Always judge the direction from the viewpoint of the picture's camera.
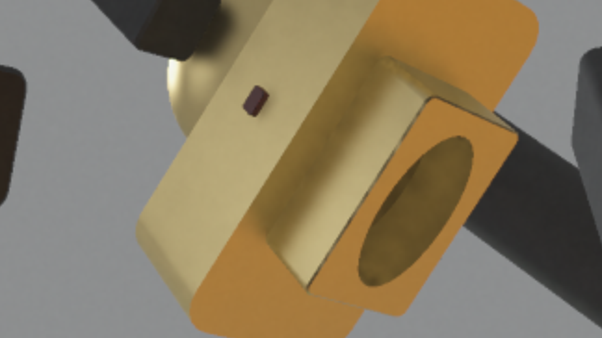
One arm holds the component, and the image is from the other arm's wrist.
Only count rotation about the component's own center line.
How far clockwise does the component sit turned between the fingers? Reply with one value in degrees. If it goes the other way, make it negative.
3
